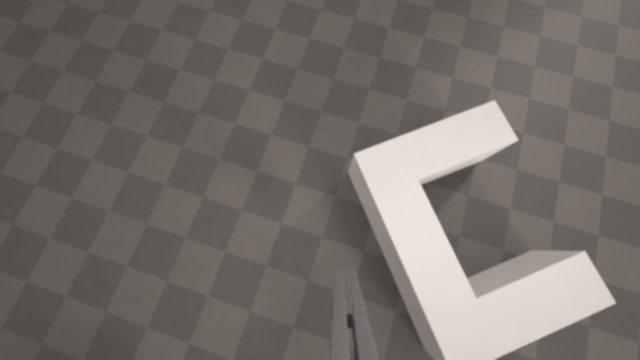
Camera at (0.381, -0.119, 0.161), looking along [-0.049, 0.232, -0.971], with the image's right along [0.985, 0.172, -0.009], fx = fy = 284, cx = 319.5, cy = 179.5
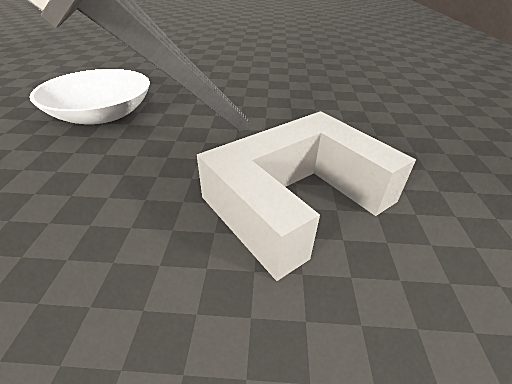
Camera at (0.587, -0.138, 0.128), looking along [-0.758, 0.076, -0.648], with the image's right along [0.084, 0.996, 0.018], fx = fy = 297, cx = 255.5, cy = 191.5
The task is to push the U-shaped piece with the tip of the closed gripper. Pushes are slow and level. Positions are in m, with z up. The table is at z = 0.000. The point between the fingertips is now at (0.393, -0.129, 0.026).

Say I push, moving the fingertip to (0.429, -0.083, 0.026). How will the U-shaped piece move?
It slides, and turns clockwise by about 25° (seen from above).

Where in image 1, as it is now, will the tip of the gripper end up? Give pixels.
(432, 191)

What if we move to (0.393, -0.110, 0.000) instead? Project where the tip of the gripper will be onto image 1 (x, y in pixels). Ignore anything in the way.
(346, 236)

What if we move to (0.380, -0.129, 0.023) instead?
(317, 271)
